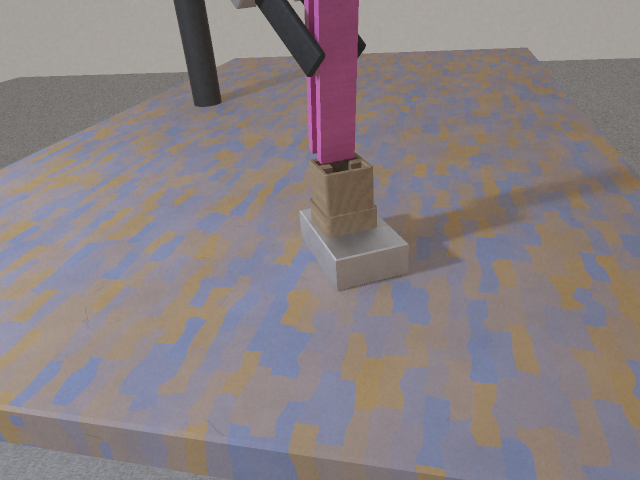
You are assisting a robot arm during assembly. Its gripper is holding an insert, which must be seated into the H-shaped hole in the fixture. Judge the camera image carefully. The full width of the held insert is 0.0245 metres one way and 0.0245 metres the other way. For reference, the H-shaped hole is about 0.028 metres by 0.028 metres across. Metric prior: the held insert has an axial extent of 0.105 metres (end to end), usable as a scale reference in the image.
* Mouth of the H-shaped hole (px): (340, 163)
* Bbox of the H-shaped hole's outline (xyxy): [316, 154, 365, 172]
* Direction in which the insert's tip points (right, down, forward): [0.02, 0.80, 0.60]
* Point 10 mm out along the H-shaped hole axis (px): (339, 148)
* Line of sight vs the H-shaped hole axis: 70.0°
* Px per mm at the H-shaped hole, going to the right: 1.5
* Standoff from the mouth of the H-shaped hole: 0.19 cm
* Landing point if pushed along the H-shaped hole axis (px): (331, 157)

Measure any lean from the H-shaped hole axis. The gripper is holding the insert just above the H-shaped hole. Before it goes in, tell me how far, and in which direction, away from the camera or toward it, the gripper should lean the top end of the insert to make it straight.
8.5 degrees, away from the camera

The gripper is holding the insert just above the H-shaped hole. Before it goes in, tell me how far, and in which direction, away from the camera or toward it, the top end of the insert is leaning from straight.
8.5 degrees, toward the camera

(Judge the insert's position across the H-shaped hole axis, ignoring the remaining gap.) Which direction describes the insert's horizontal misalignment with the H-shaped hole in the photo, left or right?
Left

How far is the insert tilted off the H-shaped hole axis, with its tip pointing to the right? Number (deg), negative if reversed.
-3.0

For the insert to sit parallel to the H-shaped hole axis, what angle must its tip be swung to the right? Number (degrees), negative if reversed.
3.0

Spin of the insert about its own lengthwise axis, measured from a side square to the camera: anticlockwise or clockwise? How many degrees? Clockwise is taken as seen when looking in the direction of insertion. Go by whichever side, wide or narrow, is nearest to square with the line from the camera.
Anticlockwise, 21.7°

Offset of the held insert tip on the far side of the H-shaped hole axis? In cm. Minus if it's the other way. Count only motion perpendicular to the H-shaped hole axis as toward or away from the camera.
1.28

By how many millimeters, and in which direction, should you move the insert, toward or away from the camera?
12.8 mm toward the camera

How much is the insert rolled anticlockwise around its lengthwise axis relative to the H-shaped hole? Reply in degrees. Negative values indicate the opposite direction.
2.0

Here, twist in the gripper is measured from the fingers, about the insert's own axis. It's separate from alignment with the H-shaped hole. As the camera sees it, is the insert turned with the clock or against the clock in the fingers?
with

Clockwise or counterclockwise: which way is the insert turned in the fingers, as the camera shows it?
clockwise
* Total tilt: 9.0°
